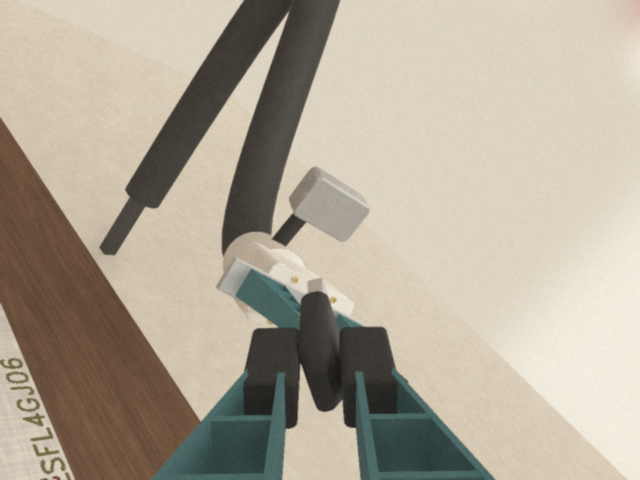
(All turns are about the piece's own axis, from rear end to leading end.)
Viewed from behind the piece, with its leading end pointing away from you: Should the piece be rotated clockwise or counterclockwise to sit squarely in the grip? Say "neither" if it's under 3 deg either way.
clockwise
